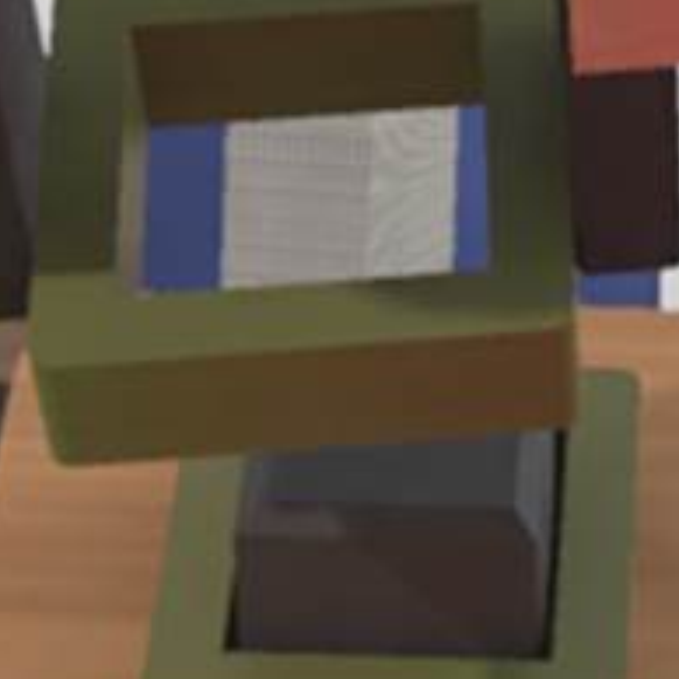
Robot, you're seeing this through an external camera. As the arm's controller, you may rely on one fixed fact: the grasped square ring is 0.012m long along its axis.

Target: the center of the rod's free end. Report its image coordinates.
(398, 409)

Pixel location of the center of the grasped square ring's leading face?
(318, 247)

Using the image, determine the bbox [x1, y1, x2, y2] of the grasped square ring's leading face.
[48, 44, 584, 472]

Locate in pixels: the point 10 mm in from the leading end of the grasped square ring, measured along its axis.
(306, 158)

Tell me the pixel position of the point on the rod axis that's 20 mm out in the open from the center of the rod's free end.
(393, 229)

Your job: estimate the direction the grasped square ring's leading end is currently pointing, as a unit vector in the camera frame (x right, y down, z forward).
[-0.01, 0.74, 0.68]

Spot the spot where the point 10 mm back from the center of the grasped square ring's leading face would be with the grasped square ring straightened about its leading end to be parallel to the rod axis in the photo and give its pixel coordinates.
(314, 149)

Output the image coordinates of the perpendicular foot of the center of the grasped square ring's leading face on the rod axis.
(392, 196)

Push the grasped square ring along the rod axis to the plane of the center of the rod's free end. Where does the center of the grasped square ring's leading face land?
(327, 460)

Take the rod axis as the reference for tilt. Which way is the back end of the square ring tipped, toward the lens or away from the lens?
Toward the lens

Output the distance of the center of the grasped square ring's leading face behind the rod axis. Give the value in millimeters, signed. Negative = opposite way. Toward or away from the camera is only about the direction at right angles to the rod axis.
-5.1

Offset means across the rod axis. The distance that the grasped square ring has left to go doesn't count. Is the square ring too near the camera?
Yes

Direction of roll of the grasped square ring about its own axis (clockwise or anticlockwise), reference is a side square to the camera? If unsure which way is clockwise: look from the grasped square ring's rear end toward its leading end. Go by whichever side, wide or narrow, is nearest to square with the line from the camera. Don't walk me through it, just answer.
Clockwise

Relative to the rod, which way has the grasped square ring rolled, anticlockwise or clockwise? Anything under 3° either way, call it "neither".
Anticlockwise

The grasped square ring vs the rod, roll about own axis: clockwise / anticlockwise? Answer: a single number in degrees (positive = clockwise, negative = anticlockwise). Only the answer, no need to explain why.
-5
